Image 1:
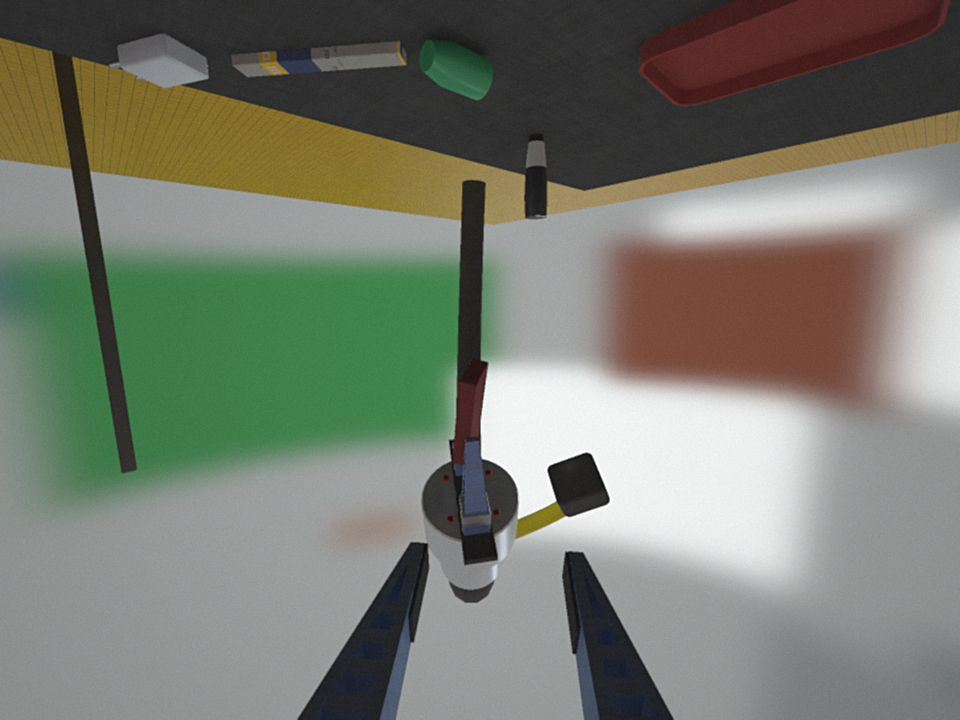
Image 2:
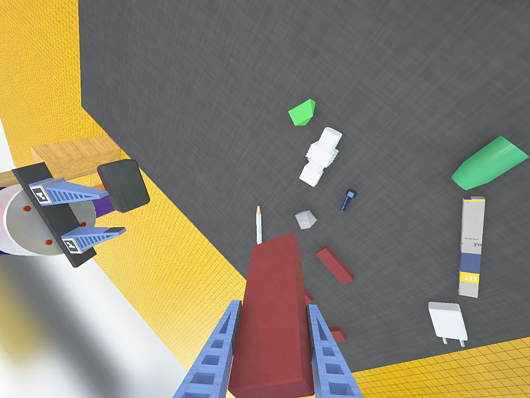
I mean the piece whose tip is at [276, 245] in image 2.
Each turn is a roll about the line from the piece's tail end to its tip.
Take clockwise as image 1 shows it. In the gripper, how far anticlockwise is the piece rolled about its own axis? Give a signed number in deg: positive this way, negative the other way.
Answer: -26

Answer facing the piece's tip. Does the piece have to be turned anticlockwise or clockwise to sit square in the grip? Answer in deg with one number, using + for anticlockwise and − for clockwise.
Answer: 26

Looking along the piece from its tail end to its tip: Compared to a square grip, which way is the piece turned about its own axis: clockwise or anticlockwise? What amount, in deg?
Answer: 26° anticlockwise
